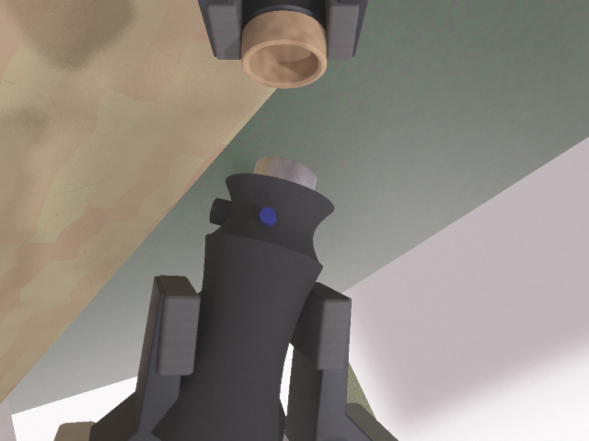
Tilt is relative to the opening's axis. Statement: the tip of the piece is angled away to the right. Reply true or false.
true

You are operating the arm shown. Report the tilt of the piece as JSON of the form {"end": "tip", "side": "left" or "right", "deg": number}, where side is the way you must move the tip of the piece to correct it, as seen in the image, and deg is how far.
{"end": "tip", "side": "left", "deg": 14}

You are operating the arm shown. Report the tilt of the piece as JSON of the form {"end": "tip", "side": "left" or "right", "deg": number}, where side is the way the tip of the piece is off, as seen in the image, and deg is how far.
{"end": "tip", "side": "right", "deg": 14}

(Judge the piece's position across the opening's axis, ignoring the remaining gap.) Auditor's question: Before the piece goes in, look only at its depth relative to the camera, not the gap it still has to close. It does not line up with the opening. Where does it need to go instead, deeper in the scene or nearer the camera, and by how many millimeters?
Nearer the camera, 3.8 mm

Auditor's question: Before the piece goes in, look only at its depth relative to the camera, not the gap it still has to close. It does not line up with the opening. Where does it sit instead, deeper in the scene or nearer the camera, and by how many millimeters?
Deeper in the scene, 3.8 mm

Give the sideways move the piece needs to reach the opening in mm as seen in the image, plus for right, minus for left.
-0.9 mm

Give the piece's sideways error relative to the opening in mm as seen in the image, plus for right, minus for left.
+0.9 mm
